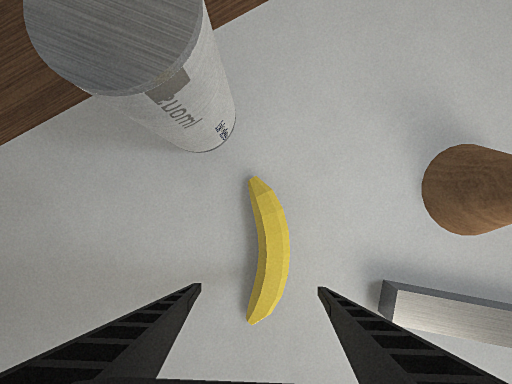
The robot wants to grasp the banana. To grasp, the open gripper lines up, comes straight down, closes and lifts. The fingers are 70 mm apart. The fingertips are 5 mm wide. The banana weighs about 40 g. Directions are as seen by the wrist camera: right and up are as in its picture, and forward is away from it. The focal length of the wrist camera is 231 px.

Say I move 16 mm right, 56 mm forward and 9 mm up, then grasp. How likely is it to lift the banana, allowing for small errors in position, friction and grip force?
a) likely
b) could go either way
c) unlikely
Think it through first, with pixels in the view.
Open fingertips: [235, 249] and [318, 251]
Their height above the table: 8 mm
Way in: clear.
The fingers overlap it by 14 mm from their tips.
Width at the pads: 26 mm
Once gripped, the pads press on it head-on.
Weight: about 40 g
Center of mass: [268, 251], 5 mm horizontally from the middle of where it's gripped
The pads can hold that.
Answer: a
